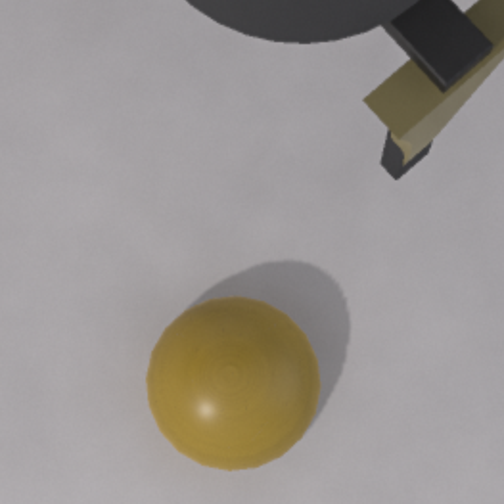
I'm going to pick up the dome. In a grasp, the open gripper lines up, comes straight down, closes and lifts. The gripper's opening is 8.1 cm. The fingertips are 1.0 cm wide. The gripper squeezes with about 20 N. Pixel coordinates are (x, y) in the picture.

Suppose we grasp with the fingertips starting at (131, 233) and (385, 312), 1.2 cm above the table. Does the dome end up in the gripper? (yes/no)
no
